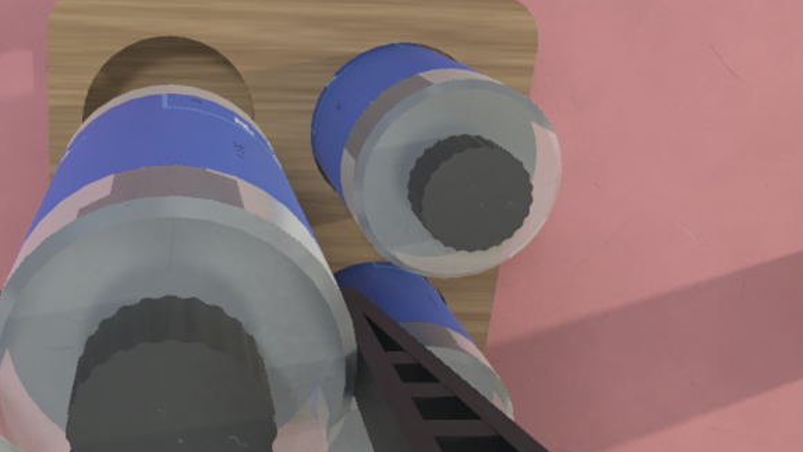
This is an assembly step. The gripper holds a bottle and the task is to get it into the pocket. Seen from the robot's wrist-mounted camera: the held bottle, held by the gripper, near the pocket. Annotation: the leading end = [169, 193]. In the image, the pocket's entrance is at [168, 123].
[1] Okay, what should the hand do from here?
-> It's lined up and straight, so slide it straight in.

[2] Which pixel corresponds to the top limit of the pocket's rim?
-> [168, 36]

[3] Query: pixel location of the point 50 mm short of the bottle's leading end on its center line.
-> [169, 284]

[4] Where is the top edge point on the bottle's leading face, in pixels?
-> [169, 92]

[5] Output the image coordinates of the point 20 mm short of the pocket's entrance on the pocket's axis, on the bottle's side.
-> [168, 139]

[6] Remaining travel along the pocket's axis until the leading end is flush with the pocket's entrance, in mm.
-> Hard to tell when looking along the axis: probably 65 to 91 mm. A look from the side would settle it.

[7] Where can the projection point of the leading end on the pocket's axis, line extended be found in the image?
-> [169, 191]

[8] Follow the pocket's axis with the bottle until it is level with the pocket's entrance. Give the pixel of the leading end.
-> [168, 125]
